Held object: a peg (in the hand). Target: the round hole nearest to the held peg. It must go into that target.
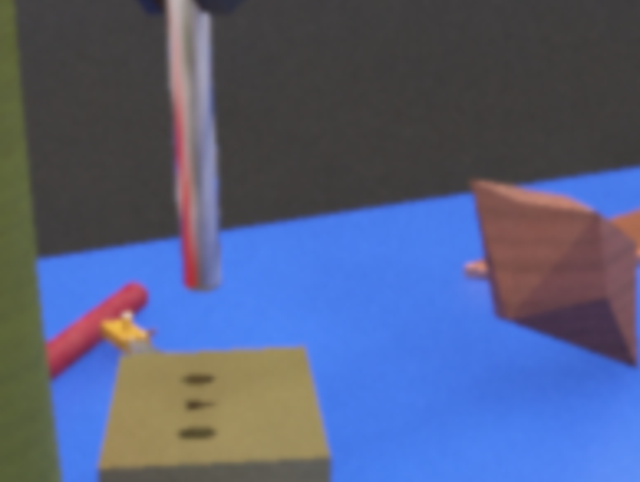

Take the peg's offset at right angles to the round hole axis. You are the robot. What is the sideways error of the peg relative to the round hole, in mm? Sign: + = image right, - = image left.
+2.0 mm
